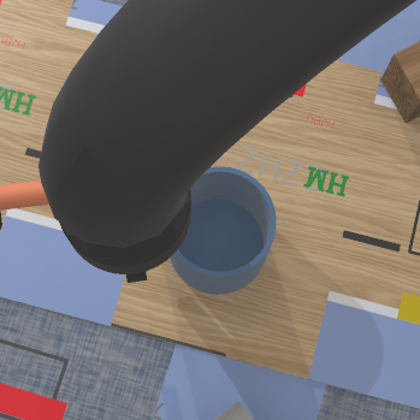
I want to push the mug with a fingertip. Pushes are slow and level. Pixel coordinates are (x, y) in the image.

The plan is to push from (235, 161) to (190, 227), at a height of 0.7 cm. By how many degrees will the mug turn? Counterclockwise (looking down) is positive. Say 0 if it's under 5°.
30
